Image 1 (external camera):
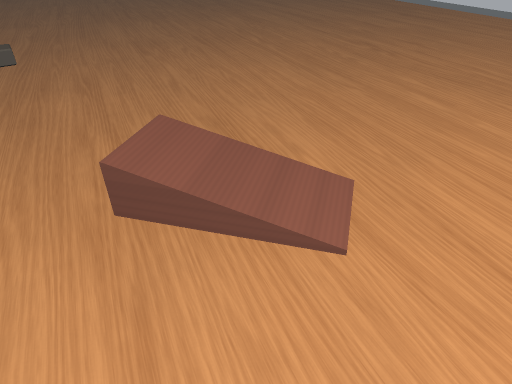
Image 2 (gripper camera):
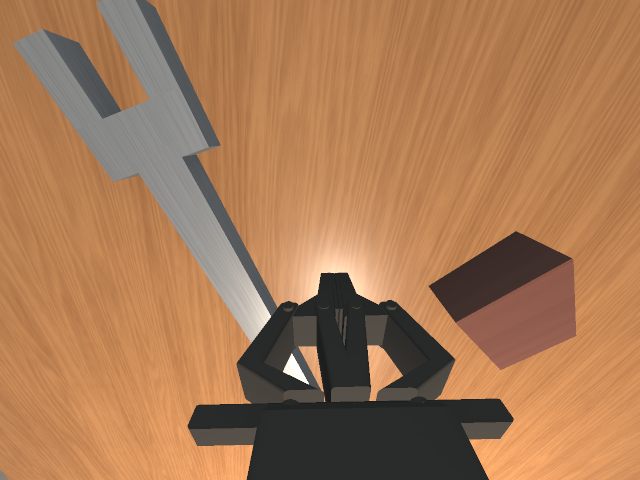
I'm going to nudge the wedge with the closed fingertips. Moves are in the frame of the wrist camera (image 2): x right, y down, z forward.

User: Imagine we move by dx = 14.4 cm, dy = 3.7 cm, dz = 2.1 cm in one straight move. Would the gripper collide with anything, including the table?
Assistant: Yes

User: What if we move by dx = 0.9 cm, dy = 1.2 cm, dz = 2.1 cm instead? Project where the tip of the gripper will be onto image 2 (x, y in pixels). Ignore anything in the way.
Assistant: [344, 297]
